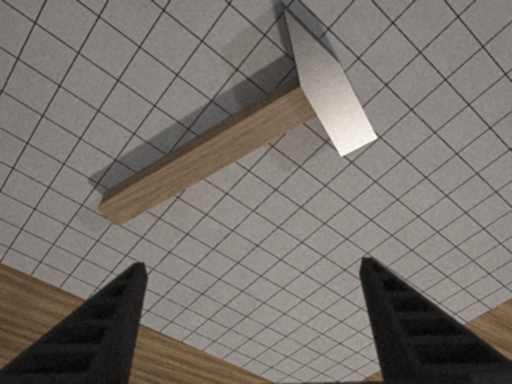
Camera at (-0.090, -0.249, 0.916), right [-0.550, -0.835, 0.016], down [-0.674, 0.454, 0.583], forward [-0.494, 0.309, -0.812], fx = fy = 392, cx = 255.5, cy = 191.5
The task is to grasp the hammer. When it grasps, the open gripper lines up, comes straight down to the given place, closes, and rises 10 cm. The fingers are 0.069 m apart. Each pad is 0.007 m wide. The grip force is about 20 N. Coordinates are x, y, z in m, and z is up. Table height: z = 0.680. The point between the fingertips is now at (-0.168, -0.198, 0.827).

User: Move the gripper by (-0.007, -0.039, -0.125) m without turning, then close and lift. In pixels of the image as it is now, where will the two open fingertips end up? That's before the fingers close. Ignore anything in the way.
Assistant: (255, 83) and (378, 80)

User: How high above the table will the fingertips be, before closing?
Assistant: 0.022 m

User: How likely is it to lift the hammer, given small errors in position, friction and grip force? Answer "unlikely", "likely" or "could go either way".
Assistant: could go either way
